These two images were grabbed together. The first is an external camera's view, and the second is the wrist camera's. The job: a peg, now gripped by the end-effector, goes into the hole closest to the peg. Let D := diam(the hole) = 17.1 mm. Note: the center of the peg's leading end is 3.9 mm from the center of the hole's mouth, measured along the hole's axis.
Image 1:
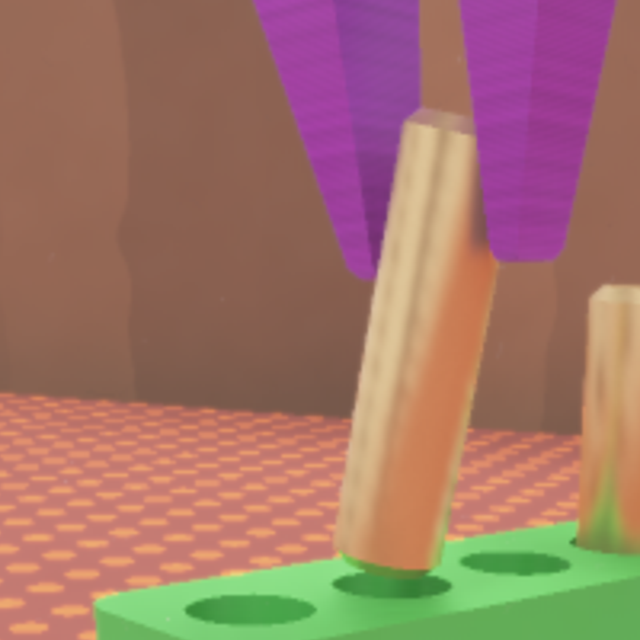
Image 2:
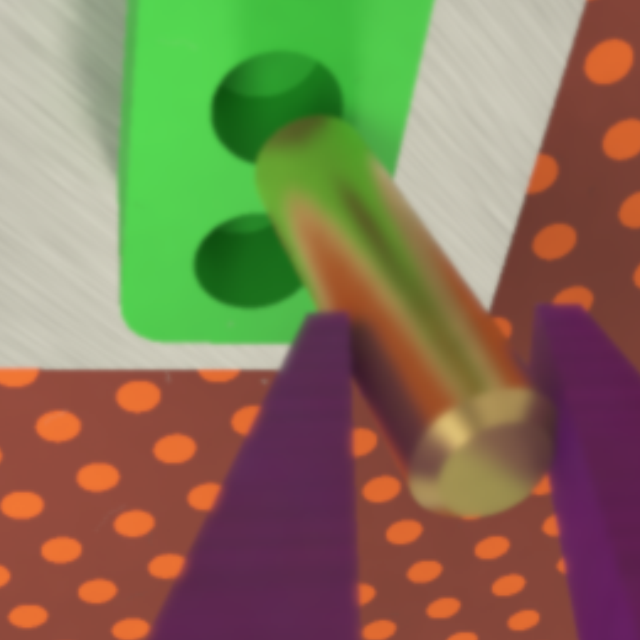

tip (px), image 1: (384, 566)
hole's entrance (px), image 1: (392, 584)
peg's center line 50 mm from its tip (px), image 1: (454, 179)
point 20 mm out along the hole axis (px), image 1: (394, 439)
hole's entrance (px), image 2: (277, 110)
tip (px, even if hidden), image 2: (307, 162)
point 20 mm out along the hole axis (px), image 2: (299, 202)
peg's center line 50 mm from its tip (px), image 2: (463, 416)
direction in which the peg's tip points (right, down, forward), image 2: [-0.31, -0.53, 0.79]
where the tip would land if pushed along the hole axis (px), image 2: (303, 145)
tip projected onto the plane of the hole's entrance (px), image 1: (384, 594)
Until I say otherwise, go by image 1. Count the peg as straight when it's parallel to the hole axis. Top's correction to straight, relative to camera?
2° away from the camera.
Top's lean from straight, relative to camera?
2° toward the camera.
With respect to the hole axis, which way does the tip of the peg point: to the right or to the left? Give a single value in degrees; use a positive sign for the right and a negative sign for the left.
-9
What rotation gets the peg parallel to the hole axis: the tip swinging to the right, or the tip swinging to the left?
right
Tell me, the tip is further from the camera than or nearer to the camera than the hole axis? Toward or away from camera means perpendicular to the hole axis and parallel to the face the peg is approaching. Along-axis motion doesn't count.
nearer
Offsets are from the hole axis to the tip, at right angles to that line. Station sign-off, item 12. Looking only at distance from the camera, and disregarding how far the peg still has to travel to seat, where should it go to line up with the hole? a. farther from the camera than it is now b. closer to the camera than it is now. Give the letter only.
a
